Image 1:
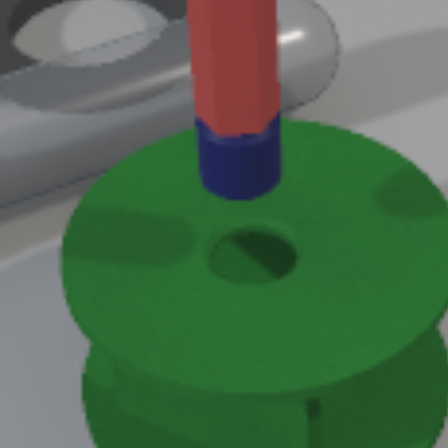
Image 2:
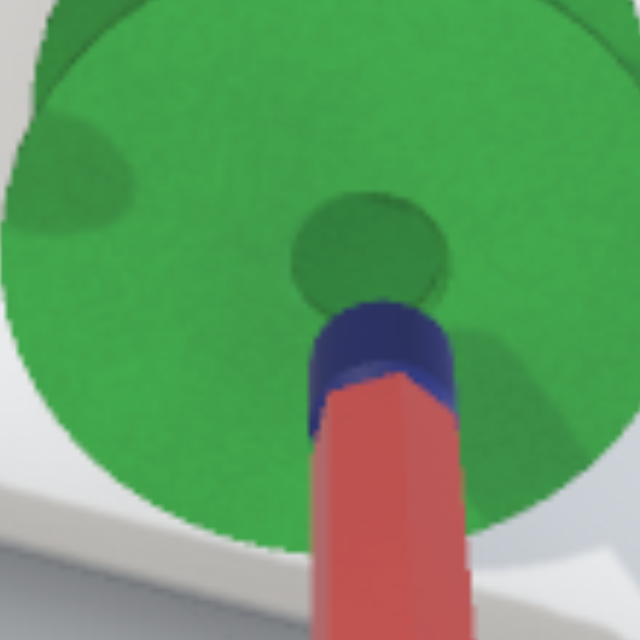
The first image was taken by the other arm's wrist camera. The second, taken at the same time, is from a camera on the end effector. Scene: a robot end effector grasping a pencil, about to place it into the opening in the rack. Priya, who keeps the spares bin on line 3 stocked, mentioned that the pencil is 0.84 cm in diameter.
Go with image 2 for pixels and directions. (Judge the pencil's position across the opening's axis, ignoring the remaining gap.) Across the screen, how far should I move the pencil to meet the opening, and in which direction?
1 mm to the left

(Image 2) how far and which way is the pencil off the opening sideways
1 mm right

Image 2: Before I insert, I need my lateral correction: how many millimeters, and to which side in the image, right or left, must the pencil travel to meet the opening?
1 mm, left
